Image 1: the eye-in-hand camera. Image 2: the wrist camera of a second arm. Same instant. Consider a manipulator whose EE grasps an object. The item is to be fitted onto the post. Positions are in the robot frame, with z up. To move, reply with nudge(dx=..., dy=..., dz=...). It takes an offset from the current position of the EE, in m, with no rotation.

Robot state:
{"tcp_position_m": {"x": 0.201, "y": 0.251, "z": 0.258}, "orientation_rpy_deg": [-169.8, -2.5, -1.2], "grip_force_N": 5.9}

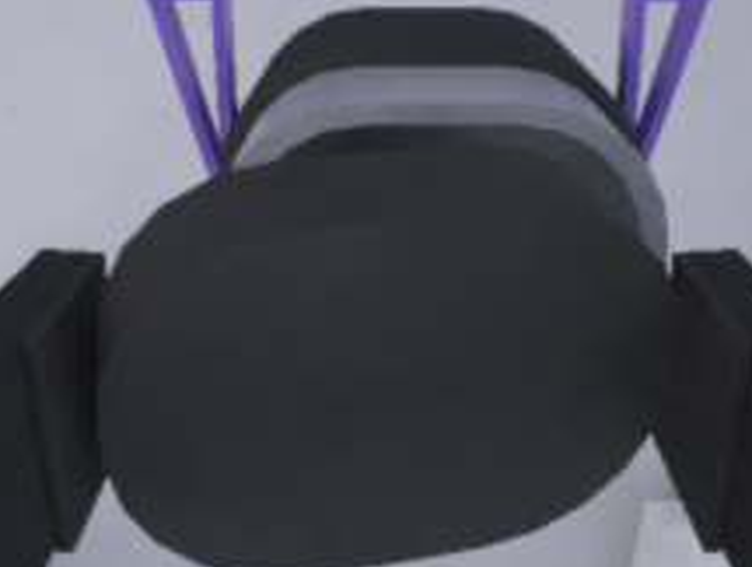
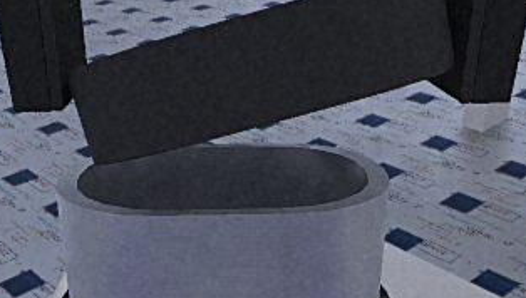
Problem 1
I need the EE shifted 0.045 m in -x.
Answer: nudge(dx=-0.045, dy=0.000, dz=0.000)

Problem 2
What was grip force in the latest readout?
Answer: 5.9 N
